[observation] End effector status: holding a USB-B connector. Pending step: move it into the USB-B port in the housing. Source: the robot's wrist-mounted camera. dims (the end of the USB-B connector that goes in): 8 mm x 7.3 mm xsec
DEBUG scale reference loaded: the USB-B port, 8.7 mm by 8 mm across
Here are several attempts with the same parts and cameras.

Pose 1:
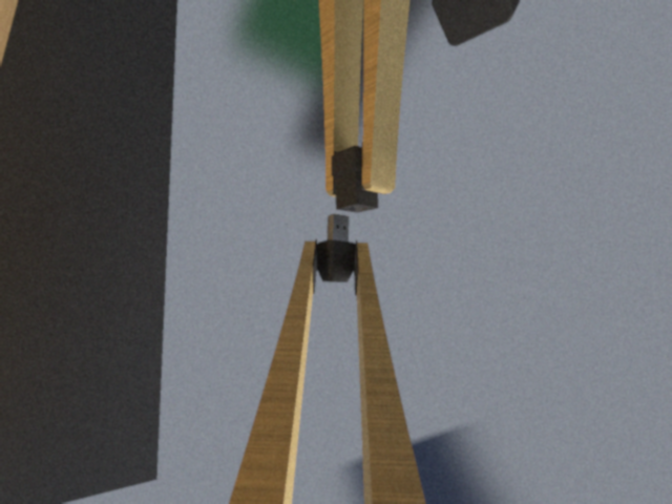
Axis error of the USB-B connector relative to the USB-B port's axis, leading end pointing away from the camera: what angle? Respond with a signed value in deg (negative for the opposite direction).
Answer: +3

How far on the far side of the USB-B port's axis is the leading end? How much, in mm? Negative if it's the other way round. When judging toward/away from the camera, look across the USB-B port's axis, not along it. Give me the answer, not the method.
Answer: +9

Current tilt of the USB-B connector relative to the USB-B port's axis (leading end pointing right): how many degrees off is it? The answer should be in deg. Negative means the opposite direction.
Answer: +3
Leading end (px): [337, 216]

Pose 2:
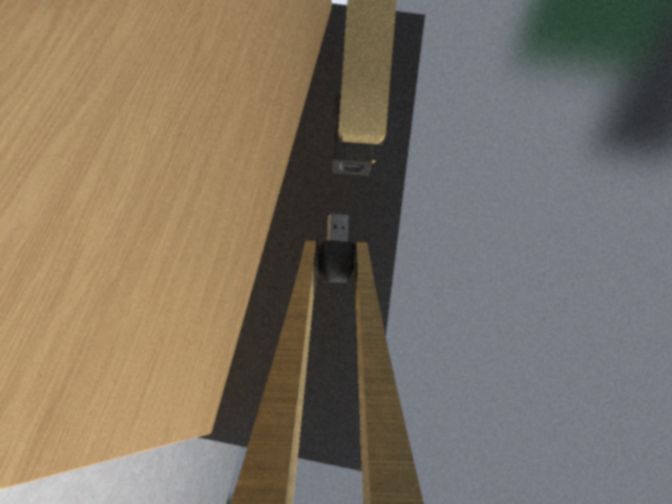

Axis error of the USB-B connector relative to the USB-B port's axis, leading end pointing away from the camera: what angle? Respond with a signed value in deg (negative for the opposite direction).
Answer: 0

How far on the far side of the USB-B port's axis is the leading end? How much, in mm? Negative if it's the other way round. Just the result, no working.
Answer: +34

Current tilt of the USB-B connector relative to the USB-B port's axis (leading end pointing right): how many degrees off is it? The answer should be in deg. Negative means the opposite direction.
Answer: -2
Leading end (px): [337, 216]

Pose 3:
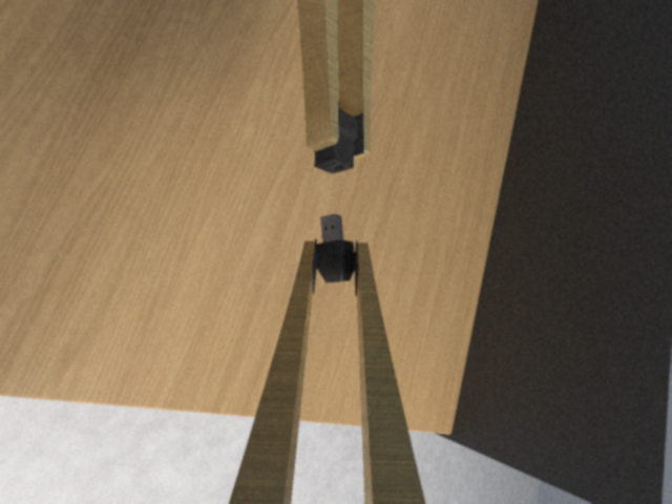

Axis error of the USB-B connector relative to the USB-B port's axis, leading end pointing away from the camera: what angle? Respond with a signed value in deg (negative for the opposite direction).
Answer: 0

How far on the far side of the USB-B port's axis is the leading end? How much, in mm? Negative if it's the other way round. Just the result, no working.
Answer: 0

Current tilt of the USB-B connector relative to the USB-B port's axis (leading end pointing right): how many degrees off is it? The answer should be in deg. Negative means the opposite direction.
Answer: -7
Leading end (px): [332, 216]

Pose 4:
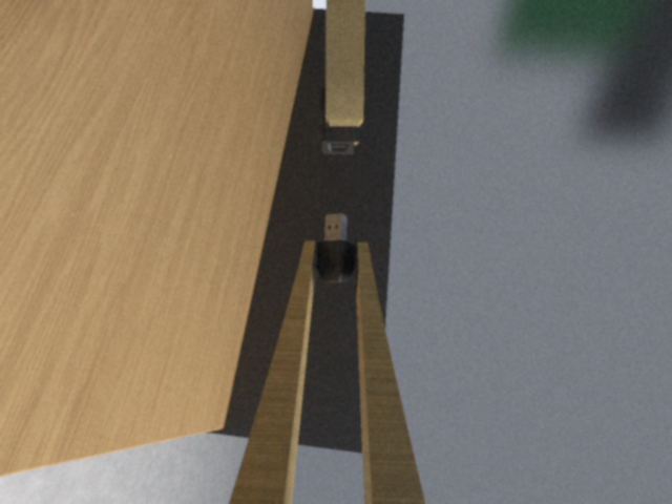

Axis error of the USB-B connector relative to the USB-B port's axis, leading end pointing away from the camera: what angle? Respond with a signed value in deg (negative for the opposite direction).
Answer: 0

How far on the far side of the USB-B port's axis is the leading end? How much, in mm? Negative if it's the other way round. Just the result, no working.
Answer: +9

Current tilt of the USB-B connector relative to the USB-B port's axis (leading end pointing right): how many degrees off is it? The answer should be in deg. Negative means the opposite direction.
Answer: +2
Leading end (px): [337, 216]

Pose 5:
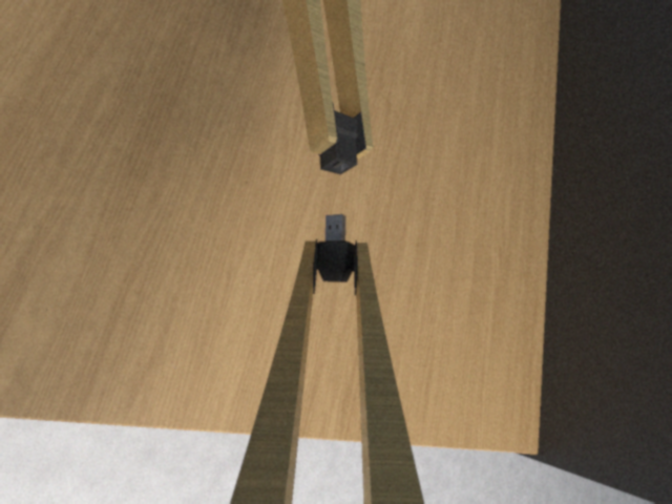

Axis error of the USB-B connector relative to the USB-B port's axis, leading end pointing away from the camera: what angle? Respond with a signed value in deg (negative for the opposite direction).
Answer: -4

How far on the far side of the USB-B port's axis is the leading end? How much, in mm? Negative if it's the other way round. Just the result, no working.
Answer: -4

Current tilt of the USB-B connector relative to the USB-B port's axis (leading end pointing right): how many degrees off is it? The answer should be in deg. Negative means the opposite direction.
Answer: +6
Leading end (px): [337, 216]

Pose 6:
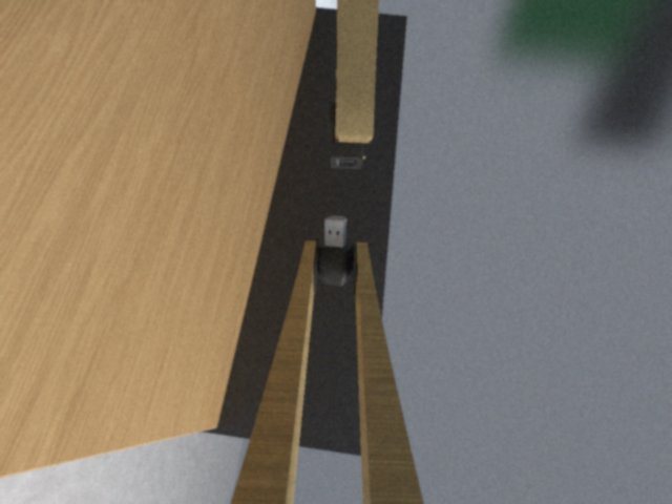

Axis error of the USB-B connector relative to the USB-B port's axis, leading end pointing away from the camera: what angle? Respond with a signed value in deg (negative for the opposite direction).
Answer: -24

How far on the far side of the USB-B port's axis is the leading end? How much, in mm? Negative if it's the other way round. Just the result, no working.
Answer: +1
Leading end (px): [336, 217]

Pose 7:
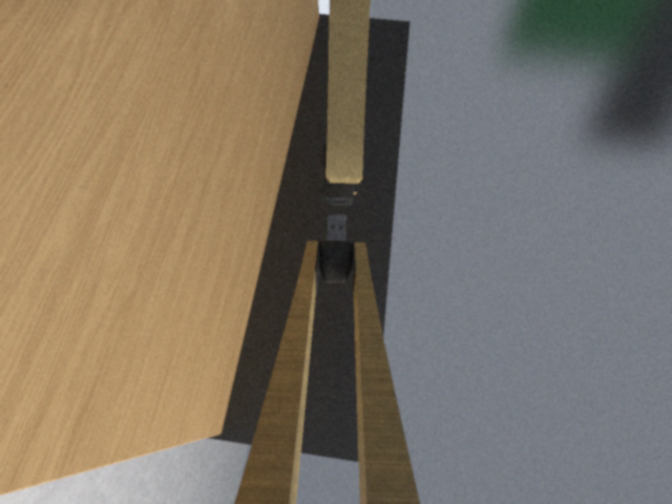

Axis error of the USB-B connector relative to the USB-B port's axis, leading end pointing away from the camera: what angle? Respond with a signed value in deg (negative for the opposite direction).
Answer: 0

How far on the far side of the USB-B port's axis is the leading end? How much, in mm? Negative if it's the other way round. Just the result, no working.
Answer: 0

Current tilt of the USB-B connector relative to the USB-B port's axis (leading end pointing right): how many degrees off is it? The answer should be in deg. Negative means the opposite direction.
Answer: 0
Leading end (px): [337, 216]

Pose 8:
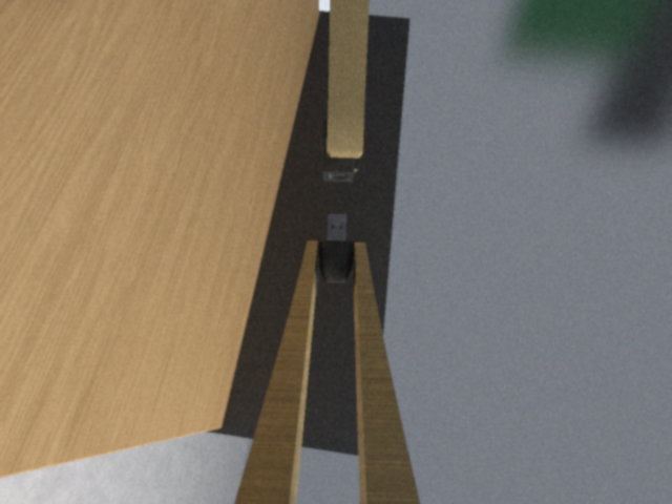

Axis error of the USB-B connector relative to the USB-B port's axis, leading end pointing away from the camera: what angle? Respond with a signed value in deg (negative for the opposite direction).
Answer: 0

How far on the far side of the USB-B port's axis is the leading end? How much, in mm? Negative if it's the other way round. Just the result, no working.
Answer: 0

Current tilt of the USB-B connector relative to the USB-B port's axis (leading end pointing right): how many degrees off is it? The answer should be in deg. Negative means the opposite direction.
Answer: 0
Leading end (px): [337, 216]
